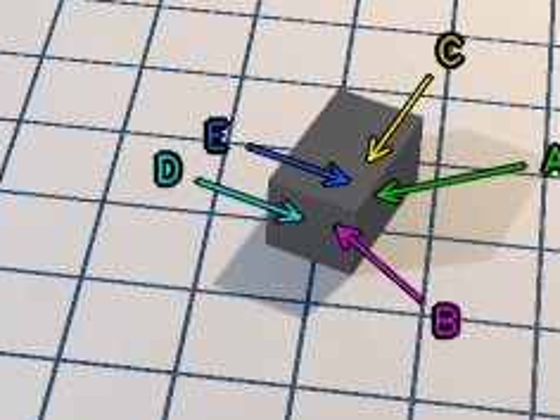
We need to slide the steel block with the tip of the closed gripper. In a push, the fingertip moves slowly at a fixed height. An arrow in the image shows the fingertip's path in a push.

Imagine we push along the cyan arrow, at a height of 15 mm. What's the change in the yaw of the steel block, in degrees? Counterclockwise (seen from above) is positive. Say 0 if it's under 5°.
20
